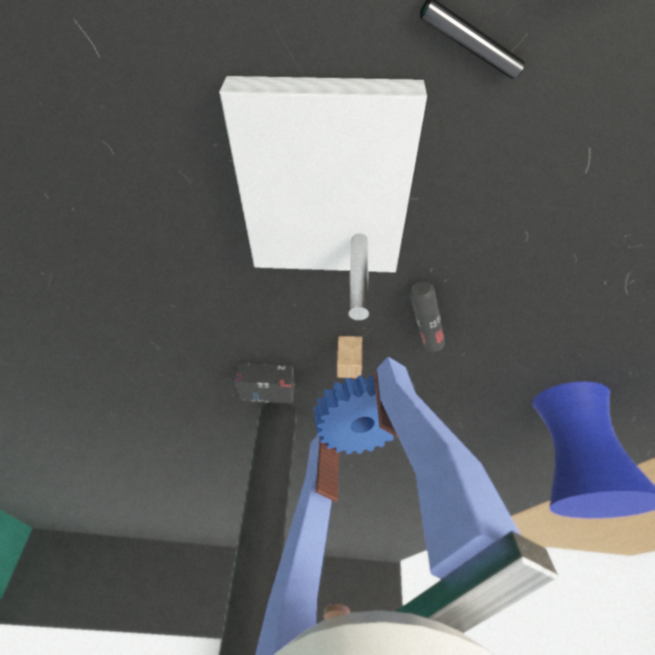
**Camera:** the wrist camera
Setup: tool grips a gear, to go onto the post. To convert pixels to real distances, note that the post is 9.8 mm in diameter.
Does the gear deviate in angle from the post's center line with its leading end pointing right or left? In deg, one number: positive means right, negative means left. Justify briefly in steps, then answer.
Leading end at (357, 407)
10 mm back along its center line: (362, 425)
If it were straight, that would be at (357, 429)
The difference has a component of 5.7 px right
At about 2.48 px/mm, that's 5.7 / 2.48 = 2.3 mm
Its tail end leans asin(2.3 / 10) = 13° that way, so its leading end points left
Answer: -13

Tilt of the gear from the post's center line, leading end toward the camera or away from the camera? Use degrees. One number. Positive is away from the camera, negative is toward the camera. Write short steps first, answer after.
If it were straight, the gear would be seen about 64° from end-on
It's seen about 49° from end-on
Its tail end leans 64 - 49 = 15° toward the camera, so its leading end points away from the camera
Answer: 15

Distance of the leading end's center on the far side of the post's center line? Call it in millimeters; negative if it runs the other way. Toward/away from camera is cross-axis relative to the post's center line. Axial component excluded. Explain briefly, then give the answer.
Leading end at (357, 407), post at (358, 313)
Gap along the axis ≈ 49.8 mm
Pushed straight on, it lands at (358, 315)
Its miss has a component of 1.4 px away from the camera
Scale that way ≈ 1.28 px/mm
Offset = 1.4 / 1.28 = 1.1 mm
Answer: 1.1
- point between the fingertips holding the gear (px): (355, 407)
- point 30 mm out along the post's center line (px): (358, 365)
